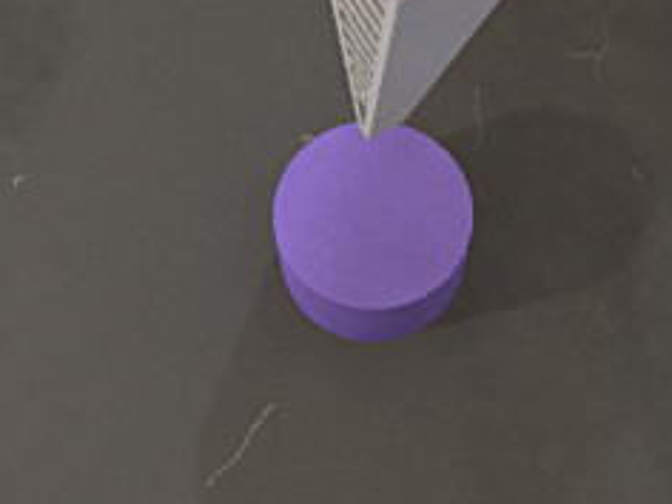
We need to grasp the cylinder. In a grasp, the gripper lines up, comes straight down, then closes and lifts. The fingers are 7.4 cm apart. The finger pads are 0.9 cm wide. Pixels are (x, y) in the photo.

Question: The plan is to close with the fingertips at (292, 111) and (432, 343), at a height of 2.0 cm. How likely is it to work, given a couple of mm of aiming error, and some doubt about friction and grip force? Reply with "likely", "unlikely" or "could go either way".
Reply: likely
